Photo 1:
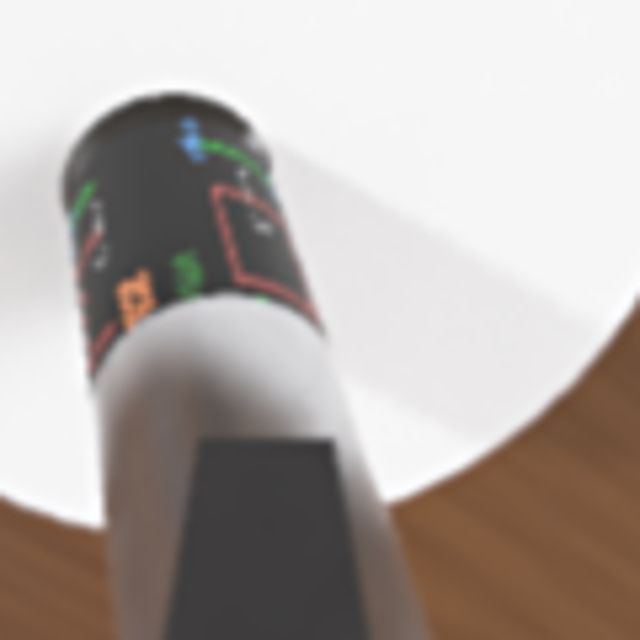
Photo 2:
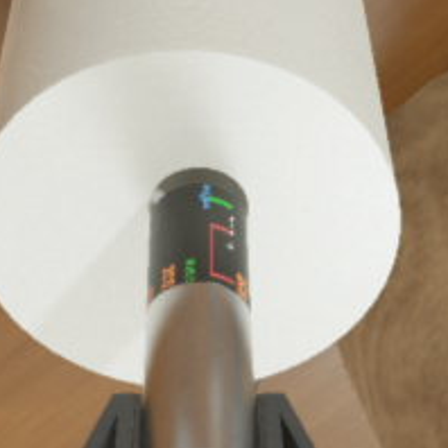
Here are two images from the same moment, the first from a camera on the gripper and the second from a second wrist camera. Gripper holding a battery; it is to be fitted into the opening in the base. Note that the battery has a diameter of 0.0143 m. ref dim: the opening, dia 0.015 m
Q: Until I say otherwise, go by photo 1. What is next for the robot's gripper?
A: It's lined up and straight, so guide it straight in.
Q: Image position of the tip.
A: [173, 210]
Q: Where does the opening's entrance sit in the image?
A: [168, 187]
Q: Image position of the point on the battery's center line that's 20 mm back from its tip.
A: [213, 388]
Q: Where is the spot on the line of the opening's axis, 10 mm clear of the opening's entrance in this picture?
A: [186, 265]
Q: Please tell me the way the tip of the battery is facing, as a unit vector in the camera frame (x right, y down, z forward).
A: [-0.17, -0.57, 0.80]
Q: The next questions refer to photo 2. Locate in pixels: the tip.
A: [198, 221]
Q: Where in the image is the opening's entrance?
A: [198, 209]
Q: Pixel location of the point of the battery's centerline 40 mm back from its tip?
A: [198, 428]
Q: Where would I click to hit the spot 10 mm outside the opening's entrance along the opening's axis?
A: [198, 253]
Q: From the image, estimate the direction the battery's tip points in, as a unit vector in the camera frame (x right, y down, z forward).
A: [-0.01, -0.77, 0.64]
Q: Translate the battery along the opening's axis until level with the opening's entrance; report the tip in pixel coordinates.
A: [198, 208]
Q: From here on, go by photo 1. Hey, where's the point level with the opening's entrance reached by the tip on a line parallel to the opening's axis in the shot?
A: [168, 188]
